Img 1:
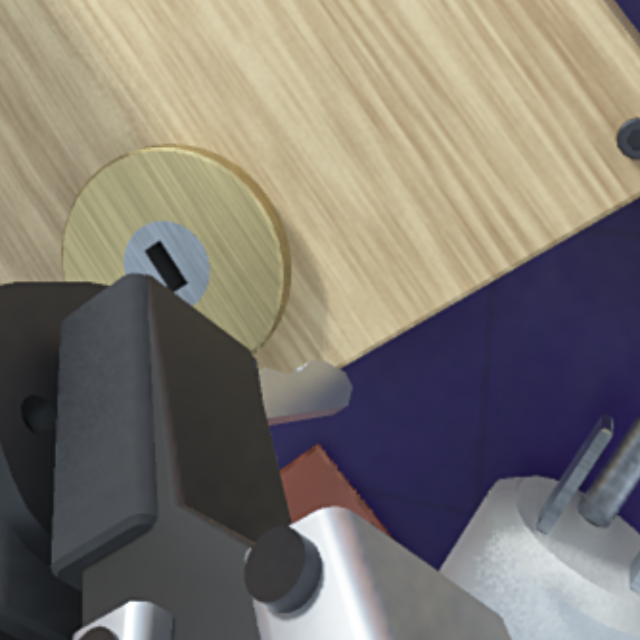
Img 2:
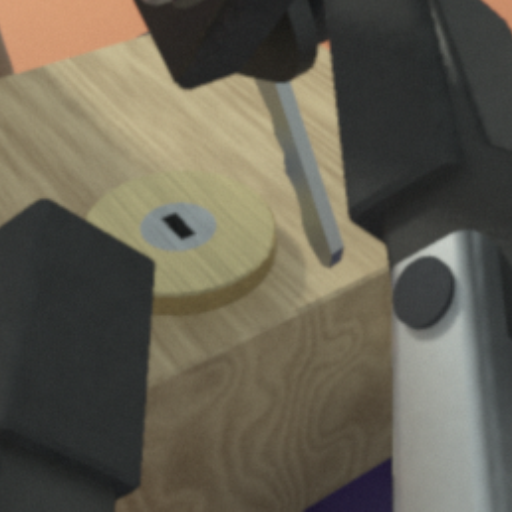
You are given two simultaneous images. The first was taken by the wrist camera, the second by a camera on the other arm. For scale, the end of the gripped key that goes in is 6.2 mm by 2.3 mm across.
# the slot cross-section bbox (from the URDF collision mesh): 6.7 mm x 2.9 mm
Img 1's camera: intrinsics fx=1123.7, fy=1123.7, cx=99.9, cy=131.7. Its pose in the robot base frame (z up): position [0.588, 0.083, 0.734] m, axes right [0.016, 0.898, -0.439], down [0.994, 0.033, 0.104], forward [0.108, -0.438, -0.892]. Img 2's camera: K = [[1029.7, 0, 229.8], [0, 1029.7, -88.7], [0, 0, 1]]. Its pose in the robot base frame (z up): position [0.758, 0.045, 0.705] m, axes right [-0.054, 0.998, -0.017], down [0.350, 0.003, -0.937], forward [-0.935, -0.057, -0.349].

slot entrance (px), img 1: (166, 266)
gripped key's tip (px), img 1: (341, 384)
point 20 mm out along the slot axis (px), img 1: (98, 303)
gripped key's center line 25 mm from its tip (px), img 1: (214, 400)
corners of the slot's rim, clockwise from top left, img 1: (144, 250), (160, 239), (188, 283), (172, 294)
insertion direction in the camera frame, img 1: [0.44, -0.10, 0.89]
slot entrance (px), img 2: (178, 226)
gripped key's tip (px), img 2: (331, 263)
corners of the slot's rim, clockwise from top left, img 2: (160, 218), (175, 212), (196, 234), (181, 240)
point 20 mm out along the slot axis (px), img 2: (173, 118)
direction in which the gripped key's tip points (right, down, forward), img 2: [0.31, 0.94, 0.14]
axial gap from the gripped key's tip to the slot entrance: 3.0 mm
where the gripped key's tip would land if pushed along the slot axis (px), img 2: (331, 279)
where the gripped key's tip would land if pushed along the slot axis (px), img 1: (347, 376)
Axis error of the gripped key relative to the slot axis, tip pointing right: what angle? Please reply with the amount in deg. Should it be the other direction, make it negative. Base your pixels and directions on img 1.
17.9
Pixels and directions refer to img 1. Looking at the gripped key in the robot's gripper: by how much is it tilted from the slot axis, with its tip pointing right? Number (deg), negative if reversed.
17.9
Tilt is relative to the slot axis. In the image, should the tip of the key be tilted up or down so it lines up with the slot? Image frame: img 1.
up
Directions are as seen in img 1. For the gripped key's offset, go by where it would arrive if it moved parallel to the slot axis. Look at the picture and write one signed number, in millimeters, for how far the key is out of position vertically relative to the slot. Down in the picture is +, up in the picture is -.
+11.2 mm
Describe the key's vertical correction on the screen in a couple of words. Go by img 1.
Move it up
